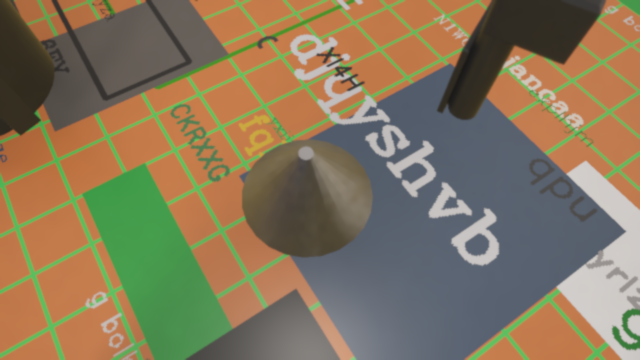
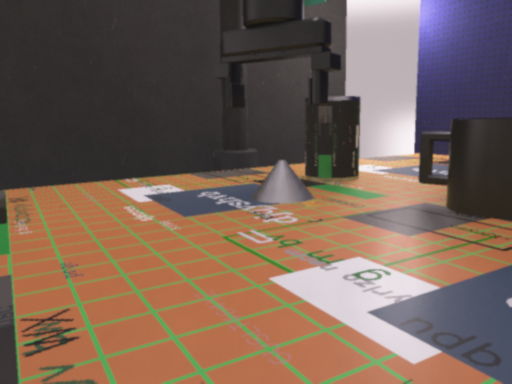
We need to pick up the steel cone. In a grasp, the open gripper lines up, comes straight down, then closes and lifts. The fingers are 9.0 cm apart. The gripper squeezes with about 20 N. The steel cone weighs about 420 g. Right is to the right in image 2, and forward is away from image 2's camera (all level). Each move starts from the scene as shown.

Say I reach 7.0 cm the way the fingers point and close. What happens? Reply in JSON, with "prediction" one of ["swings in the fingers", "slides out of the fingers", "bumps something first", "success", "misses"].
{"prediction": "slides out of the fingers"}

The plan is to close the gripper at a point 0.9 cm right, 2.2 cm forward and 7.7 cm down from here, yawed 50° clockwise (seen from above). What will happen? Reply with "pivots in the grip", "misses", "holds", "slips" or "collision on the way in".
slips

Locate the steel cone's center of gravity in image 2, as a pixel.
(282, 186)

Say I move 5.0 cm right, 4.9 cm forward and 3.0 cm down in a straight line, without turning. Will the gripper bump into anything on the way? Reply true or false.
false
